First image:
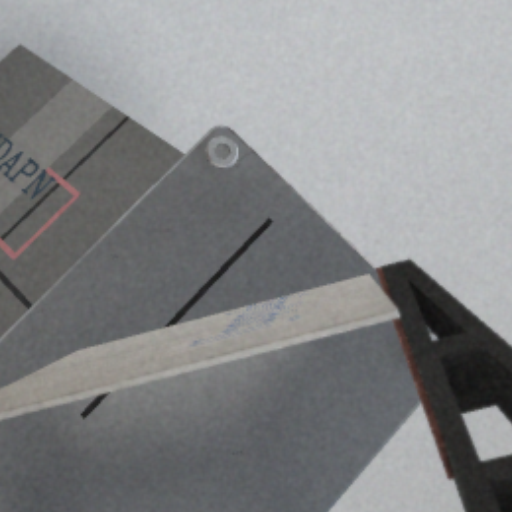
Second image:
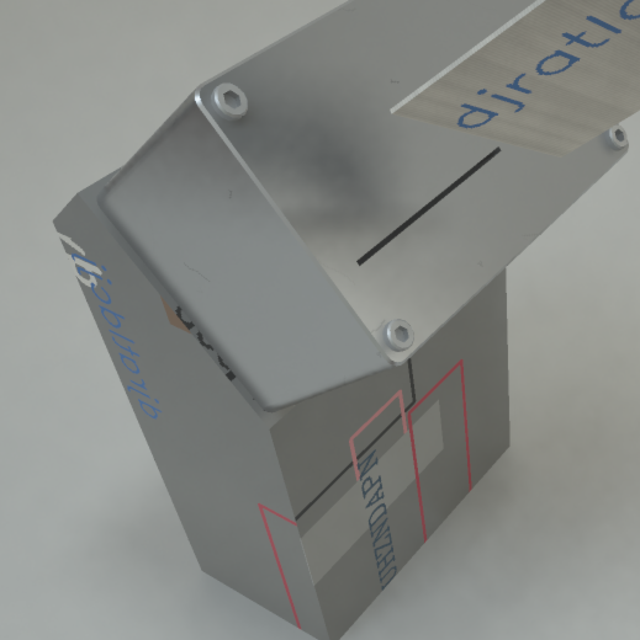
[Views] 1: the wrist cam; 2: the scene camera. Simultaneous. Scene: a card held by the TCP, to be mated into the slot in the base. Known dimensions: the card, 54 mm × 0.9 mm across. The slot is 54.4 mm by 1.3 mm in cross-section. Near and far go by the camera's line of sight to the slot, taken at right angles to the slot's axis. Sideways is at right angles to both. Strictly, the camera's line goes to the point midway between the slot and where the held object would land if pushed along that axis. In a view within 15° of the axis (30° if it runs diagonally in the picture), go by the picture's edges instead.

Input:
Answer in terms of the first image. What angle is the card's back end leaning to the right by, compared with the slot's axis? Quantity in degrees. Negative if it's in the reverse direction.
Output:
-10
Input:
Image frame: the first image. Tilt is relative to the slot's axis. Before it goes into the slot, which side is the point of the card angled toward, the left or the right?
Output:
It's angled toward the right.
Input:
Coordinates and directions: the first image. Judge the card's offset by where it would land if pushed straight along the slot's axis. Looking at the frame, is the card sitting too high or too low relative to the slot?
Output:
Too low
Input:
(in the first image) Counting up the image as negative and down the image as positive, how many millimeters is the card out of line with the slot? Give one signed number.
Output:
+2.7 mm
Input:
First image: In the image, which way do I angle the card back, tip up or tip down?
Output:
Tip down
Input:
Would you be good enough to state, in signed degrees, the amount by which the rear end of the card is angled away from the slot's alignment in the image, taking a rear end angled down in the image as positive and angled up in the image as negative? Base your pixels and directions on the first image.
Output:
+10°
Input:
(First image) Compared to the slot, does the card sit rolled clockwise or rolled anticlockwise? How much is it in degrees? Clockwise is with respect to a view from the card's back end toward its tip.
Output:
Clockwise, 31°
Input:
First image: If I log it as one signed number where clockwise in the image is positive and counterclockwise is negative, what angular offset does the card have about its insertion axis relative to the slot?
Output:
31°
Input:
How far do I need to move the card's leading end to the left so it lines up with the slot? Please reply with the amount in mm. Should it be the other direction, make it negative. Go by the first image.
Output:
6.4
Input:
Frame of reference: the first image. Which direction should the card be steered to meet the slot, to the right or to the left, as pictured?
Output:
It should be steered to the left.
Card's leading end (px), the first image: (221, 315)
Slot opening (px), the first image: (179, 315)
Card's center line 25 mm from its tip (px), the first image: (206, 327)
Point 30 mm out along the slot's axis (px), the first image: (185, 297)
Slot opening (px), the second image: (433, 202)
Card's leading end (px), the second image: (484, 136)
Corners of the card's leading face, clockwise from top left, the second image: (394, 111), (556, 153), (557, 157), (396, 115)
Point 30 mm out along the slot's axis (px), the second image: (519, 152)
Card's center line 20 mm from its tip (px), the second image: (562, 85)
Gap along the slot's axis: 26.7 mm
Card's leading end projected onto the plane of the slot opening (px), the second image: (410, 182)
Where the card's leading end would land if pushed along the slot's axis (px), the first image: (211, 329)
